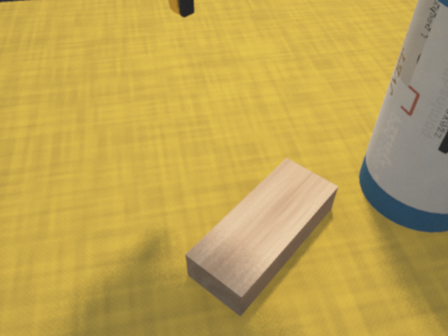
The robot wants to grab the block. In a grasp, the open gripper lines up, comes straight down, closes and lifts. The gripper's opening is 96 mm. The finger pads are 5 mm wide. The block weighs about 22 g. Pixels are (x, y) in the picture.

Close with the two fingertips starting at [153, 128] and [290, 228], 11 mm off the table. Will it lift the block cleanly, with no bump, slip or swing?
No
